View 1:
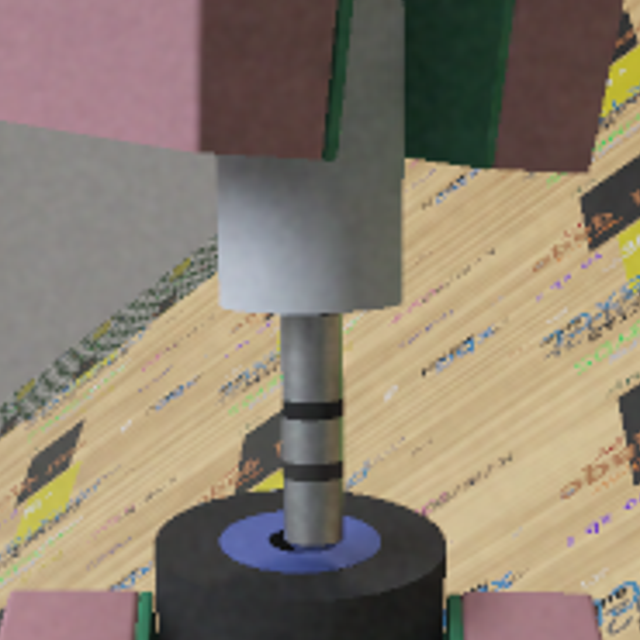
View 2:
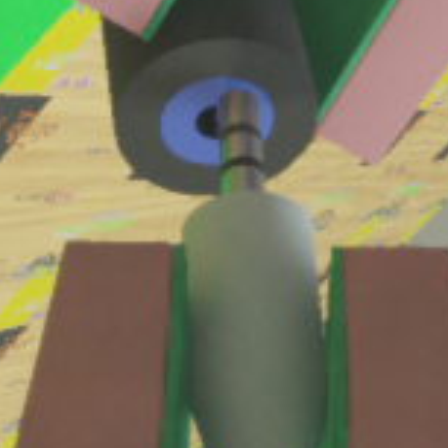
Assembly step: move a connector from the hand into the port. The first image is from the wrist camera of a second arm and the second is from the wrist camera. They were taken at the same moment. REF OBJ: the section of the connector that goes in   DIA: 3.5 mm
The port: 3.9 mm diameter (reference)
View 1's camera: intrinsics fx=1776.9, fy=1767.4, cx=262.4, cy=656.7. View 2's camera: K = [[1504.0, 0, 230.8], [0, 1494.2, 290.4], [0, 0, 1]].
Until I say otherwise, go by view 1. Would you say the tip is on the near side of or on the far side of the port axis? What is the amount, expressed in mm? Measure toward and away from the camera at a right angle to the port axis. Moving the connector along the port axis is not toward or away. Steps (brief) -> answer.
View 1: tip at (314, 546), port at (300, 540)
View 2: tip at (237, 99), port at (216, 121)
Let g be the gap along the axis, d the offset away from view 1's camera, and s the offset to the right in view 1
s ≈ 0.8 mm
In view 1 it looks -0.3 mm out along the axis: 0.92 g + 0.38 d = -0.3
In view 2 it looks 2.0 mm across the axis (right is positive): -0.74 d - 0.67 s = 2.0
Solving: g = 1.1 mm, d = -3.4 mm
Final answer: 3.4 mm to the near side
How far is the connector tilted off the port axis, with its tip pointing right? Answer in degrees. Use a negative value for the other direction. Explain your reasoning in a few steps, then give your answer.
Tip at (314, 546)
20 mm back along its center line: (310, 192)
If it were straight, that would be at (318, 199)
The difference has a component of 8.0 px left
At about 18.59 px/mm, that's 8.0 / 18.59 = 0.4 mm
Its tail end leans asin(0.4 / 20) = 1° that way, so its tip points right
Final answer: +1
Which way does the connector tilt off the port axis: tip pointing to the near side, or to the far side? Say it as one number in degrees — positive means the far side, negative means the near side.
-9
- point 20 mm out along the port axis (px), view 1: (302, 206)
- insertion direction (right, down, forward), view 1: [0.00, 0.90, 0.44]
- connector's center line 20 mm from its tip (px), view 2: (251, 294)
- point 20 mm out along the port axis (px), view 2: (250, 291)
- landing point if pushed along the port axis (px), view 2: (235, 91)
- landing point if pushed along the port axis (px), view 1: (314, 563)
